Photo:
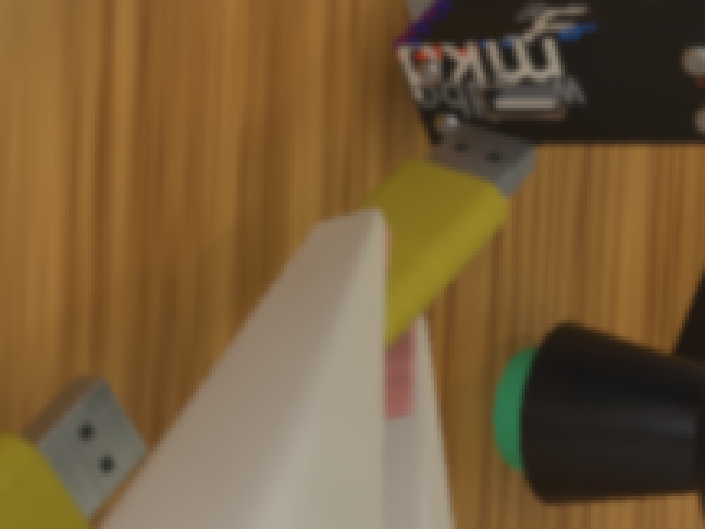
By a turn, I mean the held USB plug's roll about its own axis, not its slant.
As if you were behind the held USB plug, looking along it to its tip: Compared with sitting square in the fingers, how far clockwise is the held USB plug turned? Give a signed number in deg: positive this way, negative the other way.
15

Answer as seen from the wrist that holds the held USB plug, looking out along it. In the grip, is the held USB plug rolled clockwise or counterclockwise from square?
clockwise

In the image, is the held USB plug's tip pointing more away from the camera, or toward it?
away
